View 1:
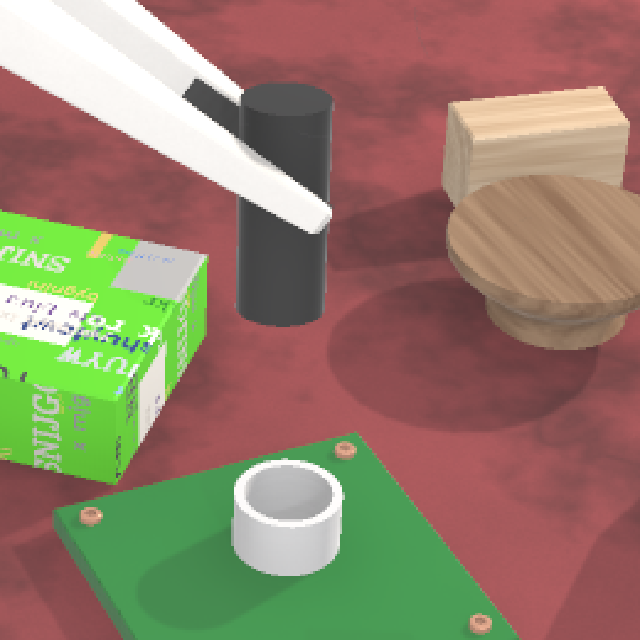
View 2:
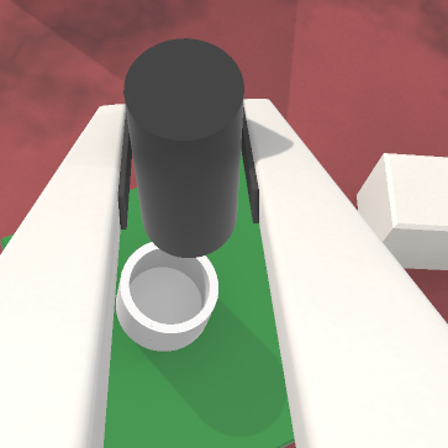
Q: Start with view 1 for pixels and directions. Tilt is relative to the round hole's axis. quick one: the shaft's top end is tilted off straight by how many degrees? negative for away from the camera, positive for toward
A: -9°
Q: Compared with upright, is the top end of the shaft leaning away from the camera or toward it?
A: away
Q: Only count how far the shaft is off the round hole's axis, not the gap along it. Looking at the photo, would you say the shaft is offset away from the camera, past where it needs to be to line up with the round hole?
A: Yes
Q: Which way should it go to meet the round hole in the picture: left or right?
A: Right
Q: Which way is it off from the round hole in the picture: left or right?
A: Left
